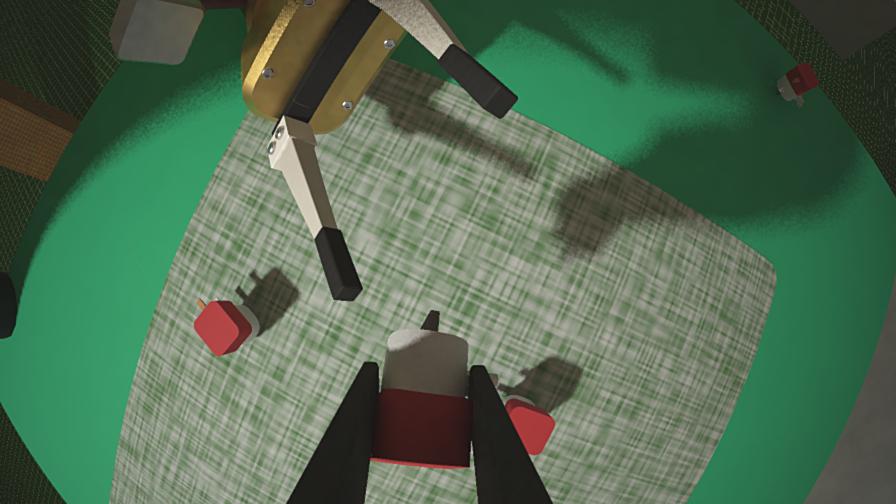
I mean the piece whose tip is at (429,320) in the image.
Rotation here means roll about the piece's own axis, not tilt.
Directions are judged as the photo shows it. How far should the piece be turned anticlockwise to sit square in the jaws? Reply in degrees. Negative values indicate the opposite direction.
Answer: 11
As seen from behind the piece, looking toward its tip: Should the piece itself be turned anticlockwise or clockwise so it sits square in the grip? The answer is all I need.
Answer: Anticlockwise
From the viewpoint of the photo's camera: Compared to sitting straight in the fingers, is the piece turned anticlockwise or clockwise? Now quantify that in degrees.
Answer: 11 deg clockwise
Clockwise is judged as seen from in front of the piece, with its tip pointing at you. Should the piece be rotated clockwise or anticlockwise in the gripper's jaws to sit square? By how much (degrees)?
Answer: 11 deg clockwise
